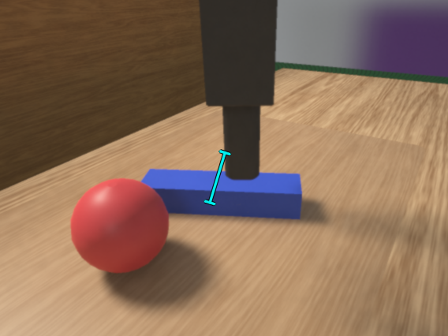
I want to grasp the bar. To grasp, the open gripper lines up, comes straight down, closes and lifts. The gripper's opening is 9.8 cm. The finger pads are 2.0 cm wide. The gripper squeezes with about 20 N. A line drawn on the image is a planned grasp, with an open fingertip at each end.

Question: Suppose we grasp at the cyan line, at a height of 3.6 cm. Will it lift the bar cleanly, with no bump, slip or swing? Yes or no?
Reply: No
